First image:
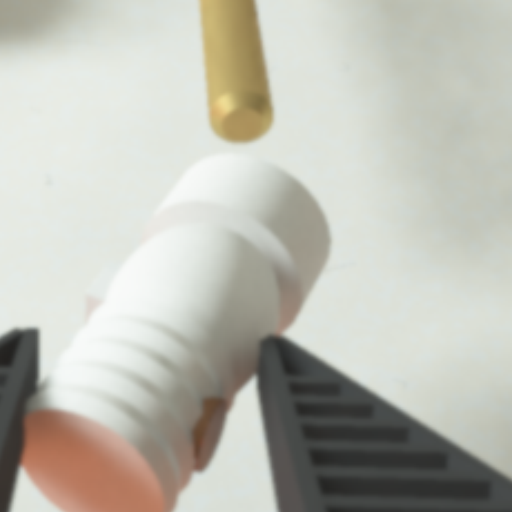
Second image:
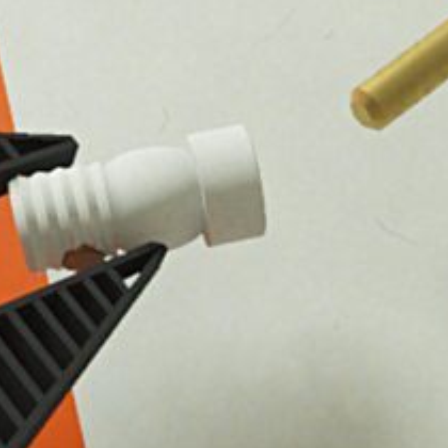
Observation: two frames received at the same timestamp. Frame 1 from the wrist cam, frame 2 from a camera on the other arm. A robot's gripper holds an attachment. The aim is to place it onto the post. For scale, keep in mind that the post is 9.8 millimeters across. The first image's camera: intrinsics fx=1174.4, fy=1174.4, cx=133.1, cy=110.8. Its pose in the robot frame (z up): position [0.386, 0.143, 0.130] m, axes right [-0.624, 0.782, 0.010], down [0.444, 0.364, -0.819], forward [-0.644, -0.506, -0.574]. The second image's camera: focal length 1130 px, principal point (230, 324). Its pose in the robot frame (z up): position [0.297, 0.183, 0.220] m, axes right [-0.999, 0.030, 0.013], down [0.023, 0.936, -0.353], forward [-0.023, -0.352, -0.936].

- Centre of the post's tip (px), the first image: (242, 124)
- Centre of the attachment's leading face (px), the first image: (252, 223)
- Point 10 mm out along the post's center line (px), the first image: (247, 166)
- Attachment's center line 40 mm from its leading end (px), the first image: (104, 448)
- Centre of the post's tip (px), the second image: (360, 114)
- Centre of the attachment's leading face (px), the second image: (252, 180)
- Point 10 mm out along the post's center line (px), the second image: (322, 143)
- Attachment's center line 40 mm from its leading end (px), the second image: (39, 224)
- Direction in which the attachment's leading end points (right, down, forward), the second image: [0.97, -0.21, 0.11]
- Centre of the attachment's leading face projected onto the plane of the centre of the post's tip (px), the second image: (360, 100)
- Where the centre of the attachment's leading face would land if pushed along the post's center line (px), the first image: (237, 102)

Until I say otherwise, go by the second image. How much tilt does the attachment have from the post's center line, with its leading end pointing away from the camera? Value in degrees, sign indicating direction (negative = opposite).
-9.2

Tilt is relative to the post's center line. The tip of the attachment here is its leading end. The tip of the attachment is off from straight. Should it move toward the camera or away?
away

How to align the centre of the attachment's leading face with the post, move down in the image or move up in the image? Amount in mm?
Down, 2 mm

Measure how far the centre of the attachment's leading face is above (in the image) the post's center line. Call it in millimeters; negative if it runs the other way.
2

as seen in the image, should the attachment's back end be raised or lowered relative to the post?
it should be lowered.

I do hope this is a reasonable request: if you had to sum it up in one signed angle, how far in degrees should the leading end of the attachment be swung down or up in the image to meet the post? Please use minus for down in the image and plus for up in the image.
+25.0°

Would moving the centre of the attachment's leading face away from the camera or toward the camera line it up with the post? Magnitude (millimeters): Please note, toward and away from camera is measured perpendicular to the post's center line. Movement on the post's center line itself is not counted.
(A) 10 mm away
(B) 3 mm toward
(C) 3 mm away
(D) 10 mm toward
C

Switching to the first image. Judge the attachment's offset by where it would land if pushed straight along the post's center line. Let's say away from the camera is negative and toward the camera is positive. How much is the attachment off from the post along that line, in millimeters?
+4 mm

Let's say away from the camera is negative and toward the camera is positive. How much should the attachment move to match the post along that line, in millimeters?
-4 mm
